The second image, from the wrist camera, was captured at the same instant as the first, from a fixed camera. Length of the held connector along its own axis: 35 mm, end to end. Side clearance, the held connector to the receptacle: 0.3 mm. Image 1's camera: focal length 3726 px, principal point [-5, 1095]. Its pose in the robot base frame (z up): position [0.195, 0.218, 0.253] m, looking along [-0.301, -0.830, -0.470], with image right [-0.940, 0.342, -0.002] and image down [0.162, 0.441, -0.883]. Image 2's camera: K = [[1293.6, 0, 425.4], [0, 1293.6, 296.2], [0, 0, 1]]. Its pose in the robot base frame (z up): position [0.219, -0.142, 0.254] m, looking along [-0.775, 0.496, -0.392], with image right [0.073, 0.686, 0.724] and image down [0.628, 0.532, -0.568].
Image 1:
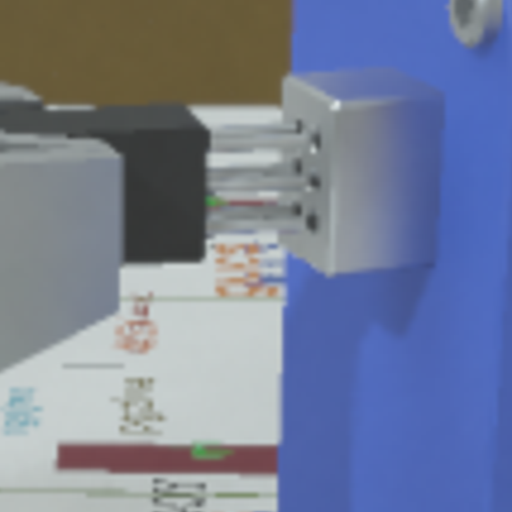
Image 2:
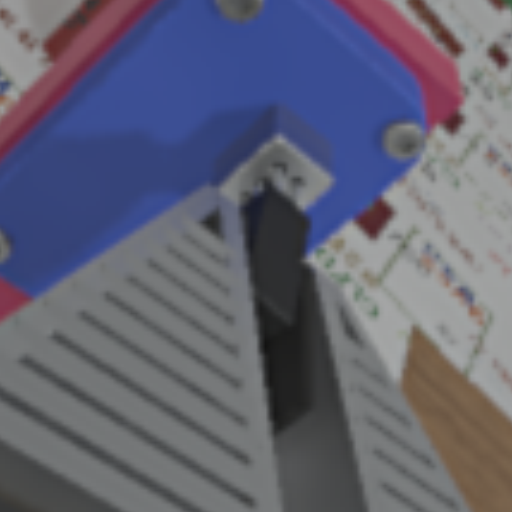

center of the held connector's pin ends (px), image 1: [298, 176]
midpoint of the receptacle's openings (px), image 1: [305, 176]
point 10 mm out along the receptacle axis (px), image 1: [197, 186]
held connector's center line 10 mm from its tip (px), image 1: [185, 182]
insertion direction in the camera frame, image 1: [0.94, -0.16, 0.30]
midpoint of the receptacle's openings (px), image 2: [271, 191]
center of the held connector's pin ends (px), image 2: [270, 192]
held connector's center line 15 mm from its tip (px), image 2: [257, 245]
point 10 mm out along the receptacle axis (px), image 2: [270, 231]
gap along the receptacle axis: 0.5 mm
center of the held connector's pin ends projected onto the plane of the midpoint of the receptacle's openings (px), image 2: [270, 190]
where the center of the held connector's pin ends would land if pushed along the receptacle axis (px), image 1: [304, 175]

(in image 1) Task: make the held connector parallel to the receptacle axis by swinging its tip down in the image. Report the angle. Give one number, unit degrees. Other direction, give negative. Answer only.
-2.2

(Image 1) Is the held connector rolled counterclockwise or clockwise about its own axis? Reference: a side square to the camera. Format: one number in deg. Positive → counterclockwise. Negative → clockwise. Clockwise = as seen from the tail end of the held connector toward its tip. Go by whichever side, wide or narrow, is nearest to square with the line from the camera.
-16.0

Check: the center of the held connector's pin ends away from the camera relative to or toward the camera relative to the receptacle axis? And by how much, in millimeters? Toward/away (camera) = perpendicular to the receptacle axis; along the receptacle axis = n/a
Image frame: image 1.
0.2 mm away

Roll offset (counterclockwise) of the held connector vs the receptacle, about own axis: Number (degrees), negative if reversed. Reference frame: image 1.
-1.3

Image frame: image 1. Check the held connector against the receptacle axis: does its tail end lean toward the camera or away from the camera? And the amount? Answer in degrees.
7.5° away

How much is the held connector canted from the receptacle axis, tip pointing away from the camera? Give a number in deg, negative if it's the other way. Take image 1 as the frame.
-7.5

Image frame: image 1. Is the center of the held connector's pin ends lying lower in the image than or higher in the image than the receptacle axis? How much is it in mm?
0.1 mm higher

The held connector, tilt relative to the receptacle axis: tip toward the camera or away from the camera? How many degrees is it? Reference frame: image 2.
5.2° away

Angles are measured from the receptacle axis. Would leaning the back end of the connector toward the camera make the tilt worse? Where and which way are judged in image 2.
Yes
